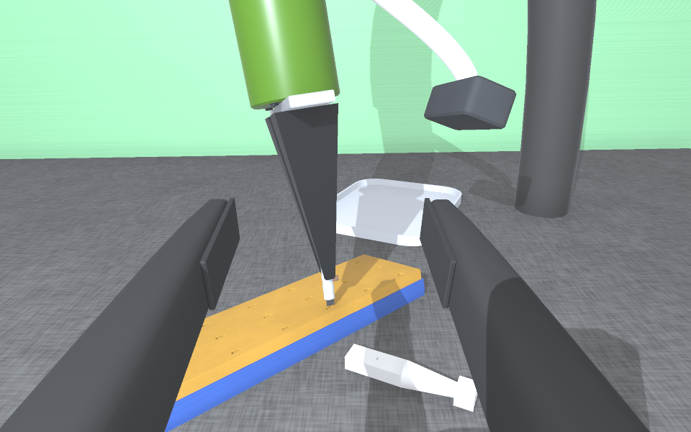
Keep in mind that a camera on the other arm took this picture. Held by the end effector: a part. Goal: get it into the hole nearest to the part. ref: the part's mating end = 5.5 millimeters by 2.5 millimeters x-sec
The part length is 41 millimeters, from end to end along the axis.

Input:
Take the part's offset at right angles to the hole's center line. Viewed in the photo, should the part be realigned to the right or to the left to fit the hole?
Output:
Left
